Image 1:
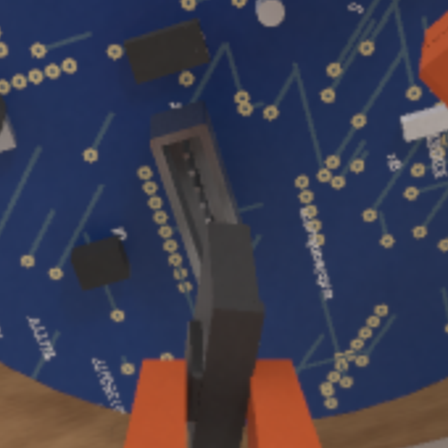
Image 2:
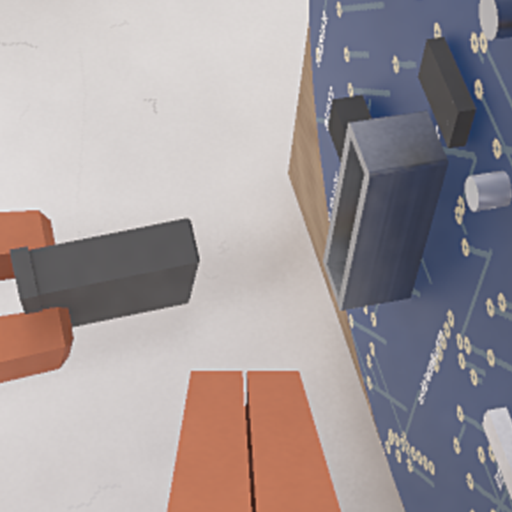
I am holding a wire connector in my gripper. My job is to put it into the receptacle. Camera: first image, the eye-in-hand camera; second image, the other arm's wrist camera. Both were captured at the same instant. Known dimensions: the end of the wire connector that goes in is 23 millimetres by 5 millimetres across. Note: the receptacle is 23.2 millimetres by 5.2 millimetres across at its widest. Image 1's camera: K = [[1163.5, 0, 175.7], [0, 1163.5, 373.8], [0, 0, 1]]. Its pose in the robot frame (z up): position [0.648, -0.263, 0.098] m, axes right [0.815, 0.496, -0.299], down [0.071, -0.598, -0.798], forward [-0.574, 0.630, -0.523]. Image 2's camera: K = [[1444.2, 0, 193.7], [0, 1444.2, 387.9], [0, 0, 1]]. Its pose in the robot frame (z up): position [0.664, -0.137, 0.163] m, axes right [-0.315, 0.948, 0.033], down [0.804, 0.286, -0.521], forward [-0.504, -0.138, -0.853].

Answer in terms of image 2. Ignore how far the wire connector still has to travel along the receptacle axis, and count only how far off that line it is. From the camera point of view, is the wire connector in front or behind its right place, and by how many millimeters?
Behind, 2.5 mm

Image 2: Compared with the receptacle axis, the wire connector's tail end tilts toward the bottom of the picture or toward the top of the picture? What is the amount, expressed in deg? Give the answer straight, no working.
Down, 1.8°

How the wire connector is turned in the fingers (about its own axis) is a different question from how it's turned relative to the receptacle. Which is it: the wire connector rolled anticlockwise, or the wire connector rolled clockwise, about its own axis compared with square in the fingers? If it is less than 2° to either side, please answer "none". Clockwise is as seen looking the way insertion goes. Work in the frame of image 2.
Clockwise

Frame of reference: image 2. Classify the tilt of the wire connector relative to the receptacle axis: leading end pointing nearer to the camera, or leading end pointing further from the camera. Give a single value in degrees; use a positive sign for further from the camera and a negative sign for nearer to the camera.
-3.8

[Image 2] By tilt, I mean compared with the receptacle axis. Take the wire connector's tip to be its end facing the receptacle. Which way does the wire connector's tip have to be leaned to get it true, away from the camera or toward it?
Away

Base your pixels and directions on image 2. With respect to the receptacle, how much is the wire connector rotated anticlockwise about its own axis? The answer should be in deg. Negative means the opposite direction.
-23.4

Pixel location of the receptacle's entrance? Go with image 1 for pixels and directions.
(205, 218)

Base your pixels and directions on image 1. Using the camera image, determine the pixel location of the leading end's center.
(215, 302)

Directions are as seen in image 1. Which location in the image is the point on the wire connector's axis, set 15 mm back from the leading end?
(221, 376)

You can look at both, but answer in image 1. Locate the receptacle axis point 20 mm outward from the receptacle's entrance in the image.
(210, 290)

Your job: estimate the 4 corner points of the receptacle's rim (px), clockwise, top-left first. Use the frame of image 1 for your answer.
(160, 146), (199, 134), (247, 285), (211, 295)

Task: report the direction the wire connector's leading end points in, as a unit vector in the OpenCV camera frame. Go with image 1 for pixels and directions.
[-0.02, -0.61, 0.80]

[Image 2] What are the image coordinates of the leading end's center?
(190, 263)

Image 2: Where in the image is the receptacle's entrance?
(344, 221)

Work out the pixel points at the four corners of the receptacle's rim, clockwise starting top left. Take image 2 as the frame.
(350, 137), (364, 173), (338, 298), (326, 264)

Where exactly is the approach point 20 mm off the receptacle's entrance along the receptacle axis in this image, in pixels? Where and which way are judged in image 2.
(174, 250)

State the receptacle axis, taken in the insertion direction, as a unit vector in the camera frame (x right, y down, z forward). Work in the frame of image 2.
[0.97, -0.18, 0.15]

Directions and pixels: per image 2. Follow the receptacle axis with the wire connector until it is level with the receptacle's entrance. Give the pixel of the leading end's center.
(341, 237)

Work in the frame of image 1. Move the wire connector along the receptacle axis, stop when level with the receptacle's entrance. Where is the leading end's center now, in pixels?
(211, 237)

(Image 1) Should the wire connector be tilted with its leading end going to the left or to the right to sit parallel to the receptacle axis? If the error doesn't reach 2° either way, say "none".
none

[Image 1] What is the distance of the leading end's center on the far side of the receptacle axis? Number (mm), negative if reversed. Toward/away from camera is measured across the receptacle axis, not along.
+2.9

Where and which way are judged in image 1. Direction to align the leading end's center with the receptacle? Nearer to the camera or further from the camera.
Nearer
